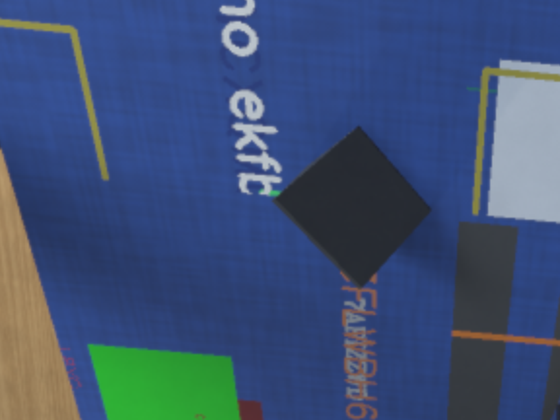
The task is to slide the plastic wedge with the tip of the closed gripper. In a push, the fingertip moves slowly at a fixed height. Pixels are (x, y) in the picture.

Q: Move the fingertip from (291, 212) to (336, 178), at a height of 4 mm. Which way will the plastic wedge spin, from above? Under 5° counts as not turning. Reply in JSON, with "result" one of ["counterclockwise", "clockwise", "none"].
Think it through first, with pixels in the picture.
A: In the picture, it goes mostly right.
The center of mass is at (355, 205). Projected to the push's height, it's at (361, 195).
The push's line passes above the center of mass.
Pushing right, above the center of mass, turns it clockwise.
Answer: {"result": "clockwise"}
